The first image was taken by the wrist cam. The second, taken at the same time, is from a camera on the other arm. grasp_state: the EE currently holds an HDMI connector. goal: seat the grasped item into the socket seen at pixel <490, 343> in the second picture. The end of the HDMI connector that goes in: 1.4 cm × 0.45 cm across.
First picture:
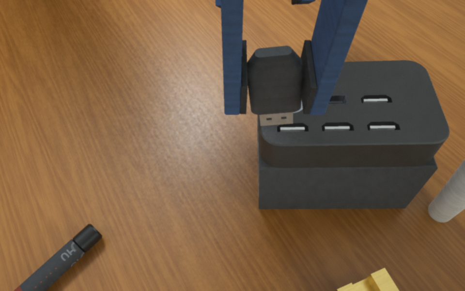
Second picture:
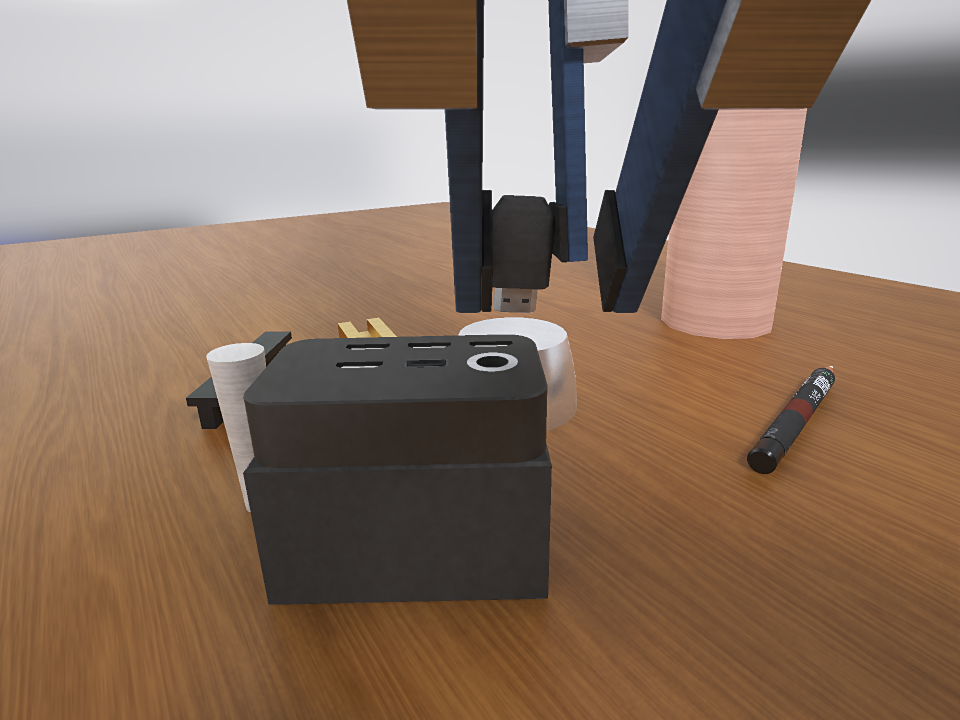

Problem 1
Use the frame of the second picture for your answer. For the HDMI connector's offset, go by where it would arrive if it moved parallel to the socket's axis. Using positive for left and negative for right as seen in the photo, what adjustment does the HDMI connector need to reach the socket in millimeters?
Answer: +7.9 mm

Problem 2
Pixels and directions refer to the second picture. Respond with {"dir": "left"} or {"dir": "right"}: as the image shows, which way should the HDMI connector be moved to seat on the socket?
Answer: {"dir": "left"}

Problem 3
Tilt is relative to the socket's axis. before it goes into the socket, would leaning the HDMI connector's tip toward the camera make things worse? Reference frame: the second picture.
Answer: no

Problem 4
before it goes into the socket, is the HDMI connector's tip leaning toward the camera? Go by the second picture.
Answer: no

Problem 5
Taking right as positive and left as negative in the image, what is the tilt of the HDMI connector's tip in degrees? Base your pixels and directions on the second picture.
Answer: -4°

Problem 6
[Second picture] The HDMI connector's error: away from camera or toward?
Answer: Away from the camera.

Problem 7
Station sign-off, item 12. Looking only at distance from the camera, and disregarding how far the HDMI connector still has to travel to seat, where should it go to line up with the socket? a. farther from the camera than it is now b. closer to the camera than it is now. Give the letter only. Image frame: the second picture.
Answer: b
